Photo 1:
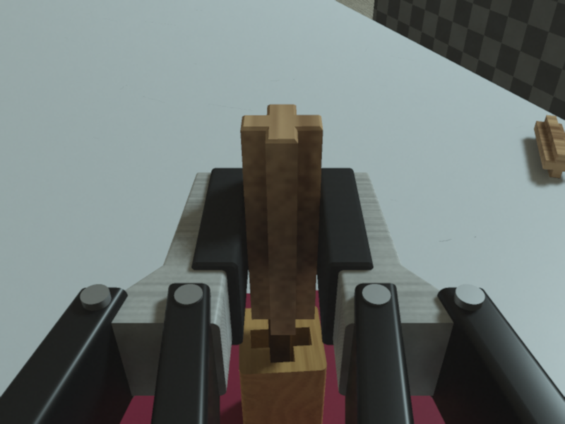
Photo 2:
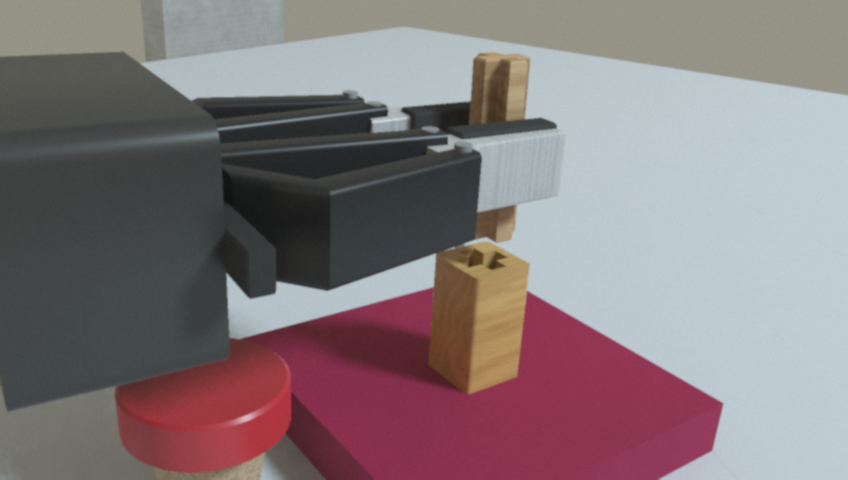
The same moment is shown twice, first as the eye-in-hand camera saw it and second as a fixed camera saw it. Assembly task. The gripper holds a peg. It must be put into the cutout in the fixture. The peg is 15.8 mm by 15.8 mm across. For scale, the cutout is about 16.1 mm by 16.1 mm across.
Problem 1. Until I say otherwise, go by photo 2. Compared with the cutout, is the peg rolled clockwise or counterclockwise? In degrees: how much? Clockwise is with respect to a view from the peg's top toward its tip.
Clockwise, 4 degrees
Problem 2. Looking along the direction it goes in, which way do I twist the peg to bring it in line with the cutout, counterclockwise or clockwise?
Twist it 4° counterclockwise.
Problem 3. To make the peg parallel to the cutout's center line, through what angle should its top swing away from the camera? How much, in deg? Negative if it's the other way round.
0
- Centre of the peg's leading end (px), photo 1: [283, 312]
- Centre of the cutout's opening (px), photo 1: [280, 337]
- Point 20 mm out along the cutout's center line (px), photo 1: [280, 282]
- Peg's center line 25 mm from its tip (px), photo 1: [282, 237]
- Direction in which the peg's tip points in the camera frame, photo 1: [0.01, 0.80, 0.60]
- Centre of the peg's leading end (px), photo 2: [488, 233]
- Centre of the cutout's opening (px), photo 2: [482, 258]
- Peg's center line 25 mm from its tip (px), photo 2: [494, 156]
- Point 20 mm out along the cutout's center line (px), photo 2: [487, 199]
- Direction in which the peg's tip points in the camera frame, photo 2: [-0.04, 0.92, 0.39]
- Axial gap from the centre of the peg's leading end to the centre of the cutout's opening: 8.7 mm
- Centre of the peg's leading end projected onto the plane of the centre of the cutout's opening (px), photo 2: [486, 259]
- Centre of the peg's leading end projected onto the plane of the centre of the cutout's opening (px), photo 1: [283, 334]
